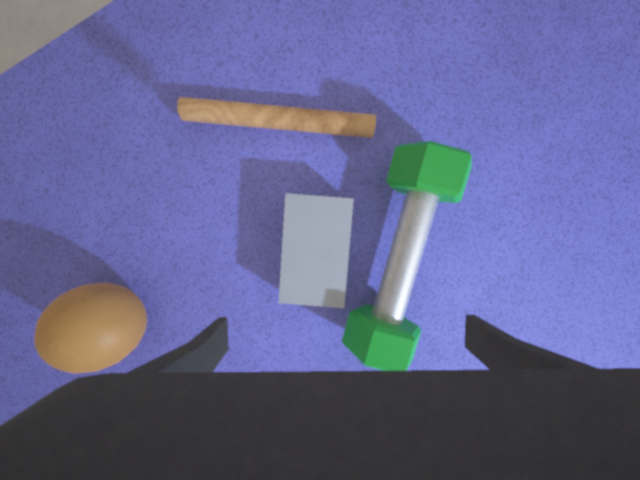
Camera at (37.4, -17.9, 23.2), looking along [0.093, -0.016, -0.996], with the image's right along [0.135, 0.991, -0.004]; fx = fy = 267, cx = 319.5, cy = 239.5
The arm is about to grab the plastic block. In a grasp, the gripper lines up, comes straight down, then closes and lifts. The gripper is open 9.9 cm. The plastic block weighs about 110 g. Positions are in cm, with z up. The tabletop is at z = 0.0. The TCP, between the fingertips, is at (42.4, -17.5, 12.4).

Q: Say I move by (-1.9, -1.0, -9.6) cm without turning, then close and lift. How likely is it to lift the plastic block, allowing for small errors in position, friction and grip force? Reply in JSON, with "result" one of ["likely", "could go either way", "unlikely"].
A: {"result": "could go either way"}
